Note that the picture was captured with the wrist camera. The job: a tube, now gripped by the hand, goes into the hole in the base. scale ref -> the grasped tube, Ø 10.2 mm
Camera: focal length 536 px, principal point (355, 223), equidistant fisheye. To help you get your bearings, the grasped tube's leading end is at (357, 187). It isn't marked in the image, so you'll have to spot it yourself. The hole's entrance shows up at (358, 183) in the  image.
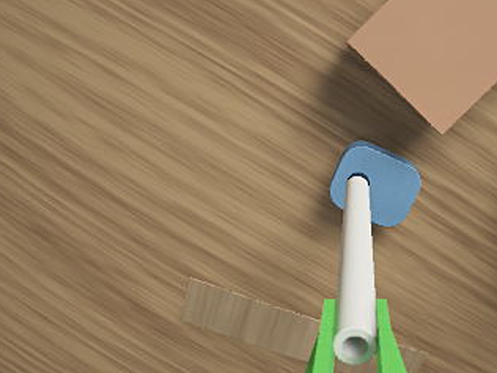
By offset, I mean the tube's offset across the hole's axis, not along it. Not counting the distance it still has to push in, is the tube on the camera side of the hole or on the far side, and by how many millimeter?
On the camera side, 4.0 mm.
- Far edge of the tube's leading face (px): (357, 198)
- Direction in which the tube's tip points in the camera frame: [0.01, -0.34, 0.94]
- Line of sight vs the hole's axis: 15°
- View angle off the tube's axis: 16°
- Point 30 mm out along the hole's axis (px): (358, 201)
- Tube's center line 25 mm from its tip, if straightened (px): (357, 204)
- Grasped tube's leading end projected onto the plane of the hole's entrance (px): (356, 175)
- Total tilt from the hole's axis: 0°
